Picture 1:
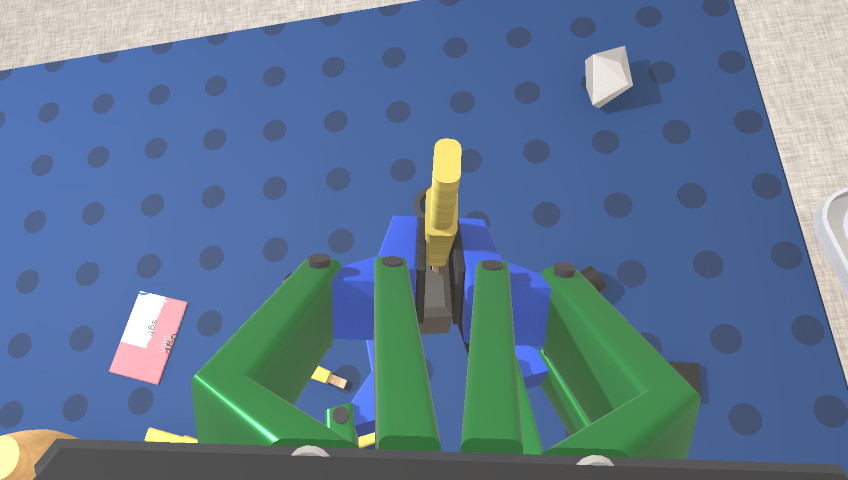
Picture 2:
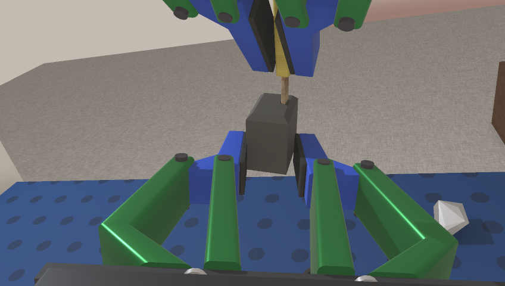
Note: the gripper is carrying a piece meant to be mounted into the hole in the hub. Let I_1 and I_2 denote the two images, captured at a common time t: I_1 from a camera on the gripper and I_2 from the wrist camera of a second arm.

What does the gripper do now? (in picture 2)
Turn the piece 5 deg anticlockwise, as seen from its tail end. Move the piece 0.001 m away from the viewer. Then push it straight in.
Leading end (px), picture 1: (435, 263)
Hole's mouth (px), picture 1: (433, 262)
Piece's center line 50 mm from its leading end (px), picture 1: (442, 200)
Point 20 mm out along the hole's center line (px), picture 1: (436, 238)
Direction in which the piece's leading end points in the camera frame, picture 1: [-0.02, 0.32, 0.95]
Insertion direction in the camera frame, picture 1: [-0.03, 0.35, 0.94]
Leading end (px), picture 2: (284, 101)
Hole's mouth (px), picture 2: (283, 101)
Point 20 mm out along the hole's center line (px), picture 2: (285, 53)
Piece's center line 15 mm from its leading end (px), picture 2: (285, 66)
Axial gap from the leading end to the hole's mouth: 0.000 m
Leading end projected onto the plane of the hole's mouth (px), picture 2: (284, 101)
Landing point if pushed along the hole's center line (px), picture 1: (435, 264)
